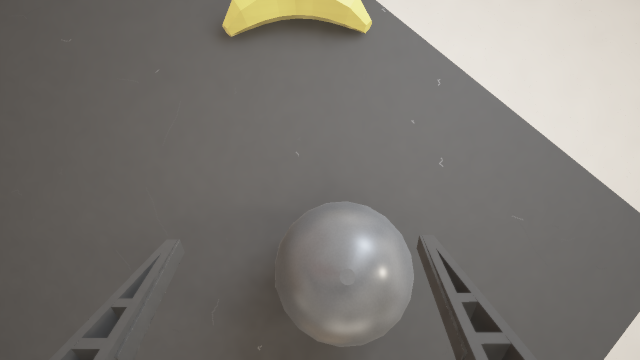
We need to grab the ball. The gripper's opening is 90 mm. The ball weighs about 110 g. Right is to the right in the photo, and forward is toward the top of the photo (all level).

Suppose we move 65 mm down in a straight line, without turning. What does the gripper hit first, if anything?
The ball
